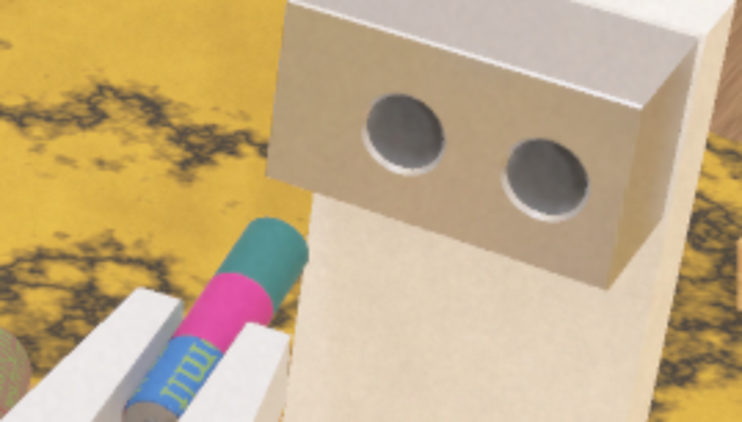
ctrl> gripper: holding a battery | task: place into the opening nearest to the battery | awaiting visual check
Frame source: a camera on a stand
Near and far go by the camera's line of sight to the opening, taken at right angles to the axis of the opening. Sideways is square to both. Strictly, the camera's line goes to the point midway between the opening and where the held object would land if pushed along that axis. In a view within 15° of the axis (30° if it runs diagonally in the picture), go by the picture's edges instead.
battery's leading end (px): [277, 244]
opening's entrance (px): [403, 134]
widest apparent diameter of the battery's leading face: 68 px
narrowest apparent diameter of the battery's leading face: 48 px
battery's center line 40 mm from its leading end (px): [167, 410]
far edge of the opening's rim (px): [379, 158]
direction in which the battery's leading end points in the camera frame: [0.50, -0.55, 0.67]
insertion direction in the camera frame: [0.55, -0.40, 0.73]
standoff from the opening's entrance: 0.040 m
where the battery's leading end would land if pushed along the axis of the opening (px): [384, 132]
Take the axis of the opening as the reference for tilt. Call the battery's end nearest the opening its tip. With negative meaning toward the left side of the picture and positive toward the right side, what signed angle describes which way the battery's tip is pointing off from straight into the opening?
-7°
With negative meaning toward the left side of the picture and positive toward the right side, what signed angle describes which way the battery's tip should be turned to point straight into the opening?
+7°
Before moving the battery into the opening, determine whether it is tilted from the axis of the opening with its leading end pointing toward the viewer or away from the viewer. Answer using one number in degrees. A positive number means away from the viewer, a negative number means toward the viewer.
-6
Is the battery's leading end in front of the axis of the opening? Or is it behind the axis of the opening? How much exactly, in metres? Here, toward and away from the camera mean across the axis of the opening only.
behind, 0.002 m
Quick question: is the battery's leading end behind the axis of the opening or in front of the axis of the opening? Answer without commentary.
behind
